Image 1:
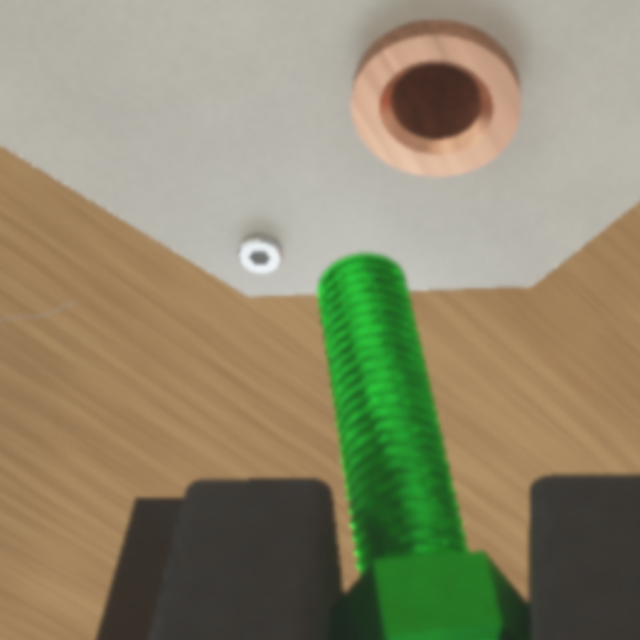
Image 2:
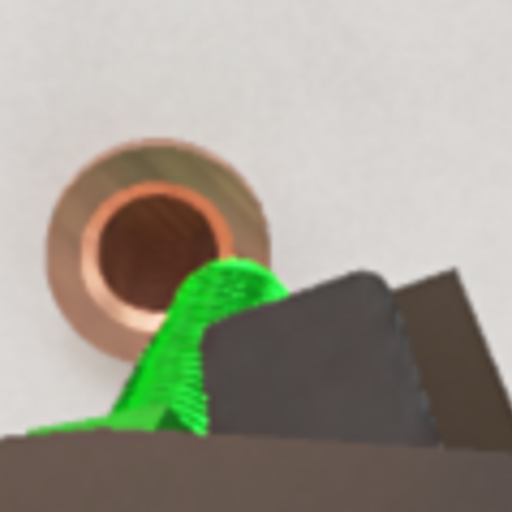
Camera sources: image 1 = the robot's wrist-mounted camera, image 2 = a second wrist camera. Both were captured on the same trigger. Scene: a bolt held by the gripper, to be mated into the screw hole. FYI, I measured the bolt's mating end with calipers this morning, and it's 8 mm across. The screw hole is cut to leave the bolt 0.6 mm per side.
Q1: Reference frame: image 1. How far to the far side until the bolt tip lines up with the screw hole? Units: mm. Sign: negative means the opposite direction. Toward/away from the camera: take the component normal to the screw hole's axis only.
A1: -0.9
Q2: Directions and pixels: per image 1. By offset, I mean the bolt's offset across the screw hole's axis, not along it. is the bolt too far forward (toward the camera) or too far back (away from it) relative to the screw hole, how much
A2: too far back, 0.9 mm
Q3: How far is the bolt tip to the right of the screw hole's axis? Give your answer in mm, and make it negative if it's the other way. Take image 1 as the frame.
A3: -5.9
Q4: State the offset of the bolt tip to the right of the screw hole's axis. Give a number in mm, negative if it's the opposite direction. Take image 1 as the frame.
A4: -5.9
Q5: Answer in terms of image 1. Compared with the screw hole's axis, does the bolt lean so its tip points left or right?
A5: Left
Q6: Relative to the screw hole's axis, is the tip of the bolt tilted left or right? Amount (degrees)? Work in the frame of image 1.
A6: Left, 10 degrees
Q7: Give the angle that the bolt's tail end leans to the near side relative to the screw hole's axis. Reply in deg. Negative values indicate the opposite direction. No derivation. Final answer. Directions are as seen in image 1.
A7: 1
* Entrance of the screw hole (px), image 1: (436,108)
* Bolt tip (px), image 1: (361,285)
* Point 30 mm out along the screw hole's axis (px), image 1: (429,318)
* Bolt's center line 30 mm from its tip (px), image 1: (415,572)
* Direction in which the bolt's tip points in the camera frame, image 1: [-0.17, -0.65, 0.74]
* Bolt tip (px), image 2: (236,317)
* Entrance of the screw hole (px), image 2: (157,257)
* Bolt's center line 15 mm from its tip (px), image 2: (194,401)
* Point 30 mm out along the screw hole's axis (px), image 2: (148,374)
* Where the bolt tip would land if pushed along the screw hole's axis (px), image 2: (231,226)
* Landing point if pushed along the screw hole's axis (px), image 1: (376,112)
